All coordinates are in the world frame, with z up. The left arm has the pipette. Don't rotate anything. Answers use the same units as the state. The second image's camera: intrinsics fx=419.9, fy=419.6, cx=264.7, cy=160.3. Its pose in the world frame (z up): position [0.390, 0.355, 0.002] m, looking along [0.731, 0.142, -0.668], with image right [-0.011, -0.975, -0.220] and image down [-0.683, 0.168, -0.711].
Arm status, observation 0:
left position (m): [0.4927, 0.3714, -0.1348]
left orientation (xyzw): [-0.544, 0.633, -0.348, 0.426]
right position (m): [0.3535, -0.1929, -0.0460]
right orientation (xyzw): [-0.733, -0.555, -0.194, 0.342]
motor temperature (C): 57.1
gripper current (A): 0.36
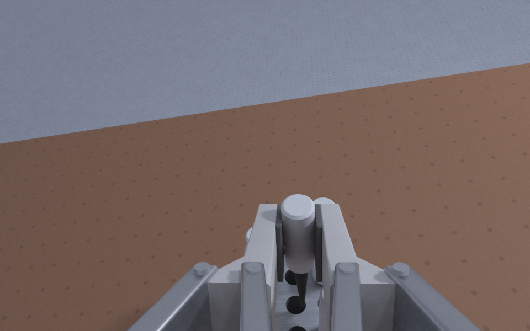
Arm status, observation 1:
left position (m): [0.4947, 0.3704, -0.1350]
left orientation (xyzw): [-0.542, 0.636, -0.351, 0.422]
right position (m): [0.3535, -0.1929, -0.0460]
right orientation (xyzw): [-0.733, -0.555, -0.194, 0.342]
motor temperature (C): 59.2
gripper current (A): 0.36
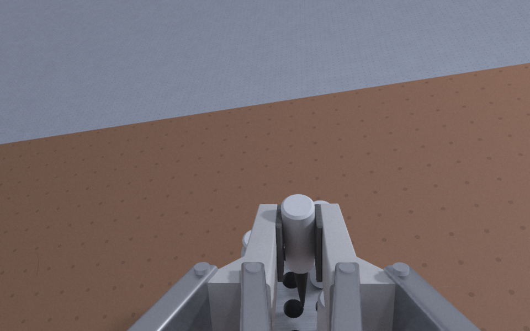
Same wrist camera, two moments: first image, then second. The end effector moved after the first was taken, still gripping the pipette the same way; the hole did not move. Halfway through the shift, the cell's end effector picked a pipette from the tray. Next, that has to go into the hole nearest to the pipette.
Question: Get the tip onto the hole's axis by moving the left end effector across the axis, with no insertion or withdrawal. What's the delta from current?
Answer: [0.0005, 0.0045, 0.0007]

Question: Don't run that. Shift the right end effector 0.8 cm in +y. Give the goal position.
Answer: [0.3535, -0.1849, -0.0460]
